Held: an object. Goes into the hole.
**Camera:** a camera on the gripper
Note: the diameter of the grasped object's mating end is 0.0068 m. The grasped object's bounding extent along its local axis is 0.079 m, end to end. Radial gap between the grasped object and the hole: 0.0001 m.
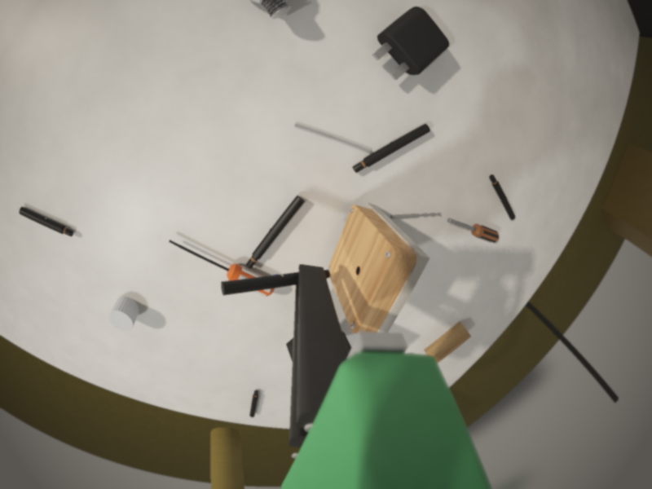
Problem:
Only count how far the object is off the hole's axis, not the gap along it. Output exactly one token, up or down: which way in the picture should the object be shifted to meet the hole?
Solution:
up
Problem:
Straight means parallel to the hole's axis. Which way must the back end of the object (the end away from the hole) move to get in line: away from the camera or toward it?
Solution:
Away from the camera
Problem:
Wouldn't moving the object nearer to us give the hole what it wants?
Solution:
Yes
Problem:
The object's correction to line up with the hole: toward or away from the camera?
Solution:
Toward
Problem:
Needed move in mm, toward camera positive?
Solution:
10.8 mm
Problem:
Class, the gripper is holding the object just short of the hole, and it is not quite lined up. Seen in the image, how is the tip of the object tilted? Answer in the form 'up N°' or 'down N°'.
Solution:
up 15°
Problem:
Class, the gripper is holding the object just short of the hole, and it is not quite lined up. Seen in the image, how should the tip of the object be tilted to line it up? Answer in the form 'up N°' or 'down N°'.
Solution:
down 15°
